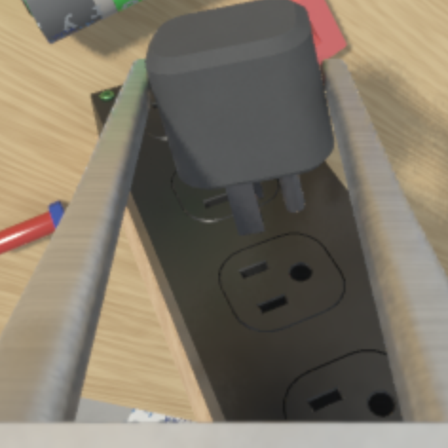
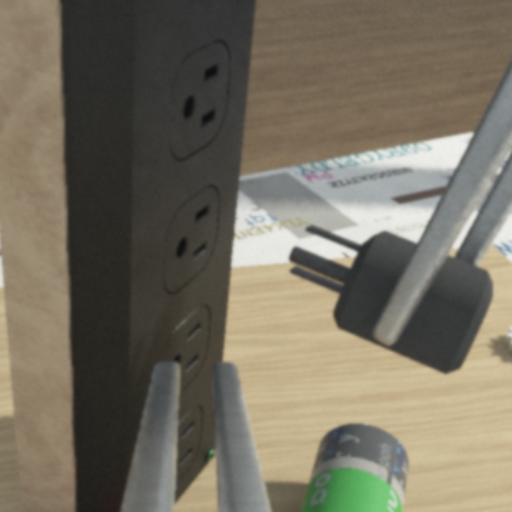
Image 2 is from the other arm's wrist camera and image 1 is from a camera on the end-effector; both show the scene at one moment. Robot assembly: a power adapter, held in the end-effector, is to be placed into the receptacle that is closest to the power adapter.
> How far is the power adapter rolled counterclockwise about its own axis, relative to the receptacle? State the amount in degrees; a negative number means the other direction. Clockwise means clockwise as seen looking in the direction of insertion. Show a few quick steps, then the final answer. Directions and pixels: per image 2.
Across its tip, its midline runs from (286, 273) to (304, 226)
Matched to the receptacle, that would run from (289, 270) to (302, 229)
So it's rolled about 22° clockwise
Answer: -22
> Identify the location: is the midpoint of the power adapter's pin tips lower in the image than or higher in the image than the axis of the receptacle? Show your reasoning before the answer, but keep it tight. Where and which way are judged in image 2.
Tip at (295, 250), receptacle at (192, 239)
Gap along the axis ≈ 31.1 mm
Pushed straight in, it lands at (198, 218)
Its miss has a component of 21.6 px up in the image
Scale that way ≈ 3.43 px/mm
Offset = 21.6 / 3.43 = 6.3 mm
Answer: Higher
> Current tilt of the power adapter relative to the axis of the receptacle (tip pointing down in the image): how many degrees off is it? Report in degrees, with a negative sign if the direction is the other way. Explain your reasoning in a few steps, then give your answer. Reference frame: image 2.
Tip at (295, 250)
50 mm back along its center line: (470, 322)
If it were straight, that would be at (475, 308)
The difference has a component of 14.1 px down in the image
At about 3.88 px/mm, that's 14.1 / 3.88 = 3.6 mm
Its tail end leans asin(3.6 / 50) = 4° that way, so its tip points up in the image
Answer: -4
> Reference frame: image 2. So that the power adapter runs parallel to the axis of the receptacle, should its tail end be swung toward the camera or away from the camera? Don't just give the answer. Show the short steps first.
If it were straight, the power adapter would be seen about 72° from end-on
It's seen about 81° from end-on
Its tail end leans 81 - 72 = 9° away from the camera, so its tip points toward the camera
Answer: Toward
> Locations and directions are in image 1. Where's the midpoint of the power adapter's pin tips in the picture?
(272, 211)
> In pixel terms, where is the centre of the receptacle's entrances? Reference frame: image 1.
(281, 279)
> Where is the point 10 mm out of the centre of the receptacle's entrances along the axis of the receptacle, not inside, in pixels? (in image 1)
(279, 253)
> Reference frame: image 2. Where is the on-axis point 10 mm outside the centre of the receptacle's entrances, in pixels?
(222, 249)
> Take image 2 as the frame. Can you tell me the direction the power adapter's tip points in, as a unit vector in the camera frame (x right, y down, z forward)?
[-0.89, -0.39, 0.24]
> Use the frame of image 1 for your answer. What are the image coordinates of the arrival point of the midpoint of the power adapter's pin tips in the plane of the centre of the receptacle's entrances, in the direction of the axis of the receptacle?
(279, 298)
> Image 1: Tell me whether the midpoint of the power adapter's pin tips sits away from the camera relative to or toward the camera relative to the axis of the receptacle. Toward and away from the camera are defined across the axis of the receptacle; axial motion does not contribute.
Toward
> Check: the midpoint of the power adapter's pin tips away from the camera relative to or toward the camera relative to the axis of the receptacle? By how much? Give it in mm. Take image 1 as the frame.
6.3 mm toward
